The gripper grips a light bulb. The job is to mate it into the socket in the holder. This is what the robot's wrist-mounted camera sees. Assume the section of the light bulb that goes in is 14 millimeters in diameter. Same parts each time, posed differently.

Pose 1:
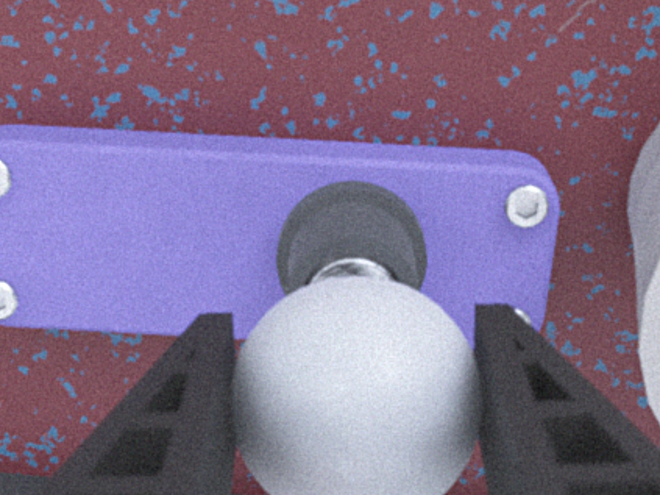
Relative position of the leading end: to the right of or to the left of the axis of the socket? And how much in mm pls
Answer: 0 mm
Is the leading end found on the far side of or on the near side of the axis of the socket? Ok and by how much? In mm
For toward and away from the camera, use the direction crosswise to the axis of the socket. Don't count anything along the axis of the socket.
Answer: 0 mm

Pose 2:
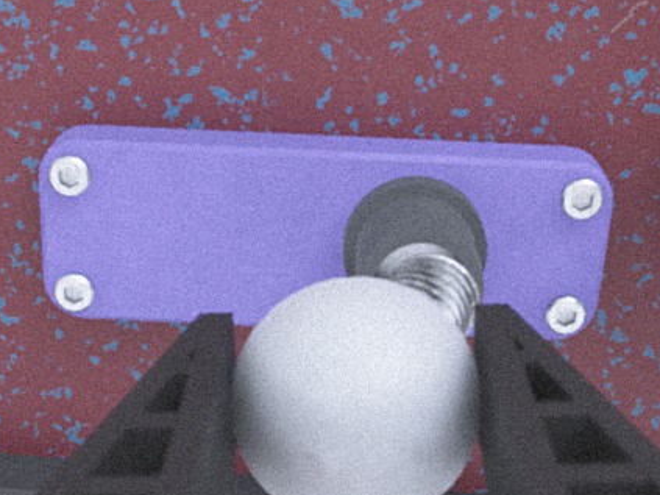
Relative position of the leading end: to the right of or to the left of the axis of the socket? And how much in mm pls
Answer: 2 mm right
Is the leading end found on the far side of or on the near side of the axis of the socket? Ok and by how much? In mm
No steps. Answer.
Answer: 4 mm to the near side
